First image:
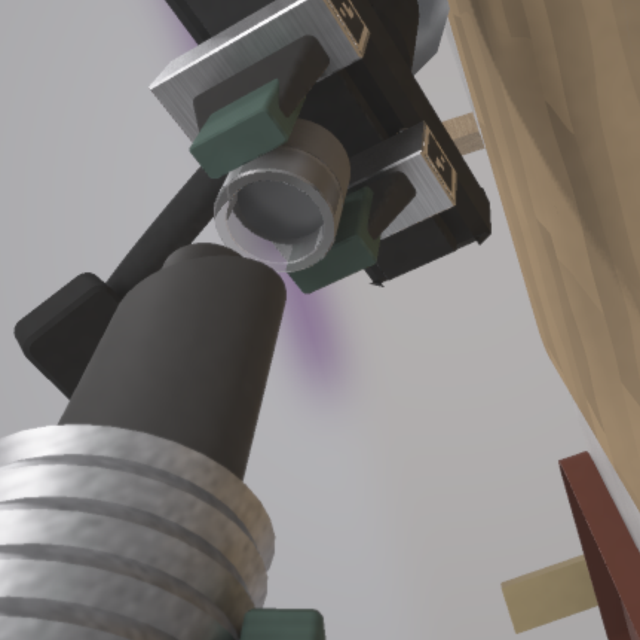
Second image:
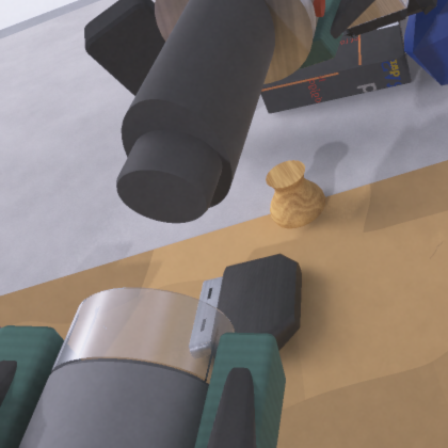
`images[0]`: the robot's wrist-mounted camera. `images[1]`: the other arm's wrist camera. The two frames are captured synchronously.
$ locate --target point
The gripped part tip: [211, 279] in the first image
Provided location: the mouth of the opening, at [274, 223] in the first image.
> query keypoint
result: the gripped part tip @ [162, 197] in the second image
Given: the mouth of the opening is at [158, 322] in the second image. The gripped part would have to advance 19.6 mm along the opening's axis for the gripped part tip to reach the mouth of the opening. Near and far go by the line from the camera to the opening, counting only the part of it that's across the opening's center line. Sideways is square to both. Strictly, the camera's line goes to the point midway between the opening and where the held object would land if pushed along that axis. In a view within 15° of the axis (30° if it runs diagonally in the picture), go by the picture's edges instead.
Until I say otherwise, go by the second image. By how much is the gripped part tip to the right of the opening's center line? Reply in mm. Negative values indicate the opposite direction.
-6

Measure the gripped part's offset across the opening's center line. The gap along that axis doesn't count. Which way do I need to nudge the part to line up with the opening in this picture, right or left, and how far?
Right, 6 mm

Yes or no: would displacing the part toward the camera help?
No

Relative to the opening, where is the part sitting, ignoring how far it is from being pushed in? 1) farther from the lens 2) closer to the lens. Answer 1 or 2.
2

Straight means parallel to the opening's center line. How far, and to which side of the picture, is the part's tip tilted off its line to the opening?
2° to the left
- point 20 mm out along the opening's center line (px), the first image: [252, 284]
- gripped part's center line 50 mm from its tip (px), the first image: [118, 525]
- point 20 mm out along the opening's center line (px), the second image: [192, 215]
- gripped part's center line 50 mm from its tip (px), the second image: [233, 30]
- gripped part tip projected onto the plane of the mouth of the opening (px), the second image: [122, 304]
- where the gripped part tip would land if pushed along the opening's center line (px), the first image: [237, 220]

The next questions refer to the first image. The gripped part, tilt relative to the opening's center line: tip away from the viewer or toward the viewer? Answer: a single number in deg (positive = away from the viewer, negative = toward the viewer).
0
